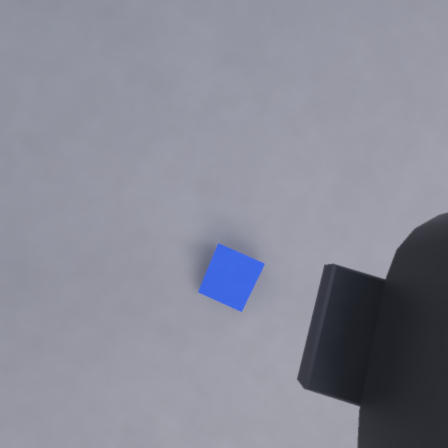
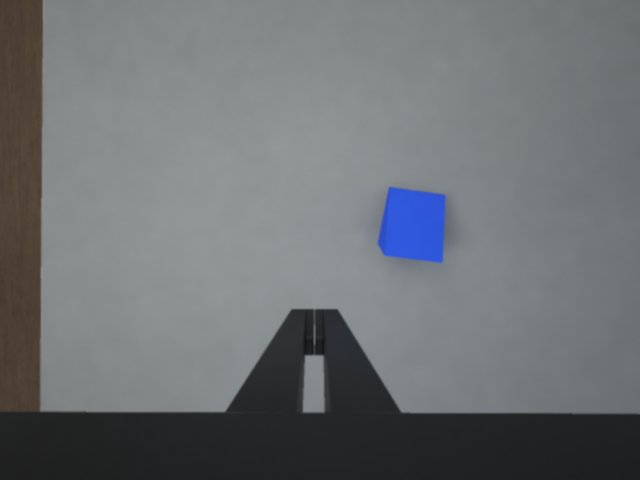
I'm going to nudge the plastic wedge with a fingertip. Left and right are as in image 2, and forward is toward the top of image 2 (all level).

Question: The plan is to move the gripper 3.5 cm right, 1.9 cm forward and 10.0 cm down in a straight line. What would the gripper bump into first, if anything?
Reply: Nothing
